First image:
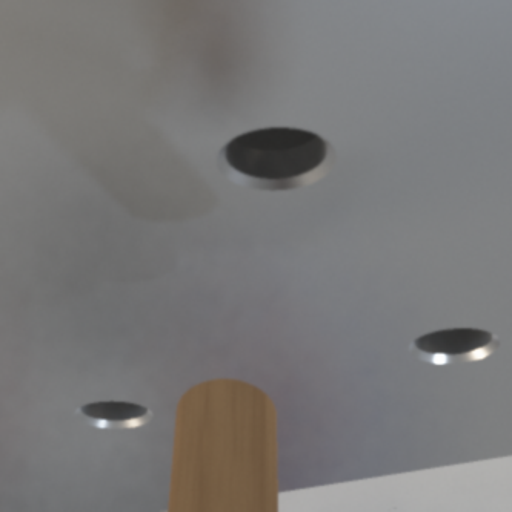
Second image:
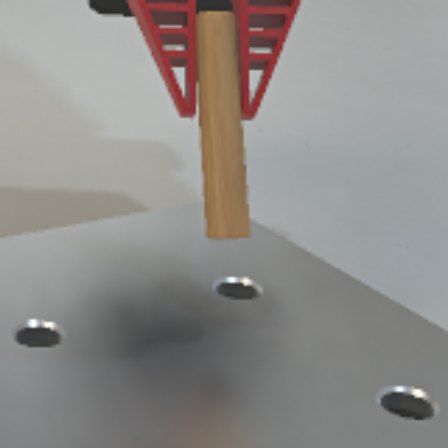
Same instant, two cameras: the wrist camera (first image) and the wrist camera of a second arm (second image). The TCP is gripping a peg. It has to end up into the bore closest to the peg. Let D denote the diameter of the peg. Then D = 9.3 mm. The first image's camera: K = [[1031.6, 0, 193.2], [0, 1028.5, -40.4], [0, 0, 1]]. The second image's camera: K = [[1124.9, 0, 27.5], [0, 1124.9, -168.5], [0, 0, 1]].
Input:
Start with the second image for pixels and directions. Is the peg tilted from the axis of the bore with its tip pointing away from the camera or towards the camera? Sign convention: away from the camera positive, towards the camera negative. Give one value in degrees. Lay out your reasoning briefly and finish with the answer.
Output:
If it were straight, the peg would be seen about 68° from end-on
It's seen about 88° from end-on
Its tail end leans 88 - 68 = 20° away from the camera, so its tip points towards the camera
Final answer: -20
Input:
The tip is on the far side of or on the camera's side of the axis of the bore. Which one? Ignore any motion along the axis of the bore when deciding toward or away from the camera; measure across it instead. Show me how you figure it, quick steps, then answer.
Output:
The second image: tip at (228, 238), bore at (237, 288)
The first image: tip at (226, 410), bore at (276, 160)
Let g be the gap along the axis, d the offset away from the second image's camera, and s the offset to the right in the second image
s ≈ -2.3 mm
In the second image it looks 9.6 mm out along the axis: 0.91 g + 0.41 d = 9.6
In the first image it looks 22.7 mm out along the axis: 0.85 g - 0.5 d + 0.13 s = 22.7
Solving: g = 17.7 mm, d = -15.9 mm
Final answer: Camera's side
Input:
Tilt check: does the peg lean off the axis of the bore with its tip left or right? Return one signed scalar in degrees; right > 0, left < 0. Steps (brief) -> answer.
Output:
Tip at (228, 238)
30 mm back along its center line: (218, 93)
If it were straight, that would be at (233, 98)
The difference has a component of 15.7 px left
At about 4.74 px/mm, that's 15.7 / 4.74 = 3.3 mm
Its tail end leans asin(3.3 / 30) = 6° that way, so its tip points right
Final answer: 6
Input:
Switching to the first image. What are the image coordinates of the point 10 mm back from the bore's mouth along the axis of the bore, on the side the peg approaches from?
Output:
(282, 259)
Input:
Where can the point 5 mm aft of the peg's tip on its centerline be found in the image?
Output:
(224, 457)
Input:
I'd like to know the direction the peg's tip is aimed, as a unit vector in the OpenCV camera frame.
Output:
[0.05, -0.44, 0.89]
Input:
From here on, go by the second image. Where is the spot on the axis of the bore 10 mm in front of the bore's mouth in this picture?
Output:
(239, 244)
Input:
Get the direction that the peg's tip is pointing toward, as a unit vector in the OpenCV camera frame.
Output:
[0.02, 0.95, -0.32]
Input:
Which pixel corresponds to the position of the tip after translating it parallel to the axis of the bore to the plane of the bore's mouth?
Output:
(225, 319)
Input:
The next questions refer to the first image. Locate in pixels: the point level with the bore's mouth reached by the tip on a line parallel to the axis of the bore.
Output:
(222, 237)
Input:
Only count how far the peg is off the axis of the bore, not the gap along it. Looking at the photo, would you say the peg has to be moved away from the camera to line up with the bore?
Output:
No
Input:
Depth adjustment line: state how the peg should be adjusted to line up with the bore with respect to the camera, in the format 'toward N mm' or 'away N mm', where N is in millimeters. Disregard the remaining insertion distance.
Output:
toward 14.9 mm
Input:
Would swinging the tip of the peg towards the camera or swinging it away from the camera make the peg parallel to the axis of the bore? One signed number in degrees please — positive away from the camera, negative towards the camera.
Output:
-21
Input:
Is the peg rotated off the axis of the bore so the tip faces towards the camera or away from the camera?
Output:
Away
